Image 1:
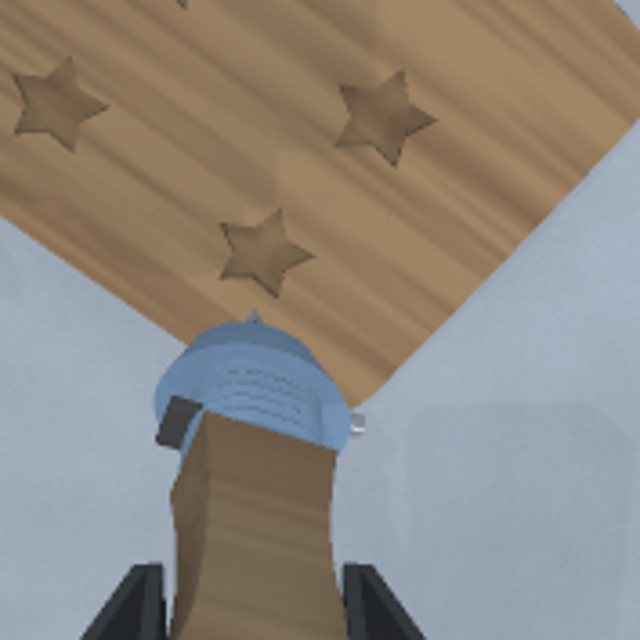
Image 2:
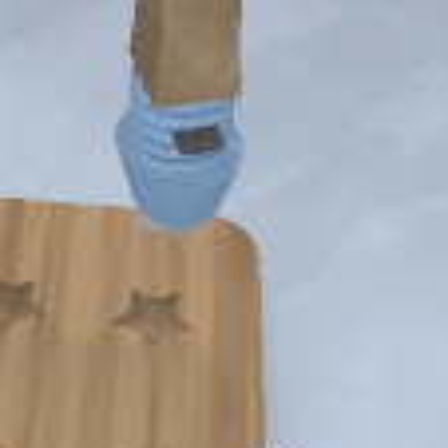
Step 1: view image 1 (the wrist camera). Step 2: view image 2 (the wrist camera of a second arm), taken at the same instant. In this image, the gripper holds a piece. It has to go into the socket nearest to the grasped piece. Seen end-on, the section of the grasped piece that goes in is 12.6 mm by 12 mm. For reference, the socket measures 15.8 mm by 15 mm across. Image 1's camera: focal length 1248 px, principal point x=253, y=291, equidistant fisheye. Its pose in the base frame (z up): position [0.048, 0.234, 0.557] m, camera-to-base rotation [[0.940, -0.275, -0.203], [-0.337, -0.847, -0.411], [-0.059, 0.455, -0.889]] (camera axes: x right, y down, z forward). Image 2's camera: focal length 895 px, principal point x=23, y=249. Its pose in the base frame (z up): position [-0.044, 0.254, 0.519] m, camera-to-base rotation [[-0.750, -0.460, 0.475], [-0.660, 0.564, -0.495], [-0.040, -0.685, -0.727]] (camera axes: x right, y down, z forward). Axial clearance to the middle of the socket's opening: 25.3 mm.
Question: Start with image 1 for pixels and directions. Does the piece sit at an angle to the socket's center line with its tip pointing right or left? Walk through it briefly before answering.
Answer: Tip at x=252, y=348
50 mm back along its center line: x=252, y=590
If it were straight, that would be at x=223, y=589
The difference has a component of 28.7 px right
At about 9.82 px/mm, that's 28.7 / 9.82 = 2.9 mm
Its rear end leans asin(2.9 / 50) = 3° that way, so its tip points left
Answer: Left

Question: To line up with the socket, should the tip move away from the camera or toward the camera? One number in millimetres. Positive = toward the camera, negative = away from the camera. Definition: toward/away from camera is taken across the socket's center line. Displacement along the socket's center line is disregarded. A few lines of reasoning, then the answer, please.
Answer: Image 1: tip at x=252, y=348, socket at x=262, y=253
Image 2: tip at x=173, y=218, socket at x=152, y=316
Let g be the gap along the axis, d the offset away from image 1's camera, and s the offset to the right in image 1
s ≈ 0.3 mm
In image 1 it looks 13.0 mm out along the axis: 0.43 g + 0.9 d = 13.0
In image 2 it looks 17.2 mm out along the axis: 0.63 g + 0.42 d + 0.65 s = 17.2
Solving: g = 25.5 mm, d = 2.3 mm
Answer: 2.3

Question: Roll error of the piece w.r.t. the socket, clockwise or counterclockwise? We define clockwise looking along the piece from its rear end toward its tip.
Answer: Counterclockwise
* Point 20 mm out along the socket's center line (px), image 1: x=254, y=315
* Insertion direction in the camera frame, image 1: [0.06, -0.45, 0.89]
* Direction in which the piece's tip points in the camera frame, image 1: [0.00, -0.46, 0.89]
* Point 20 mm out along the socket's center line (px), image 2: x=160, y=244
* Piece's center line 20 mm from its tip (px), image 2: x=179, y=123
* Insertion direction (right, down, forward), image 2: [0.04, 0.69, 0.73]
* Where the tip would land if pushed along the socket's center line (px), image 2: x=163, y=311
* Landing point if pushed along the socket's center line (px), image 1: x=262, y=267
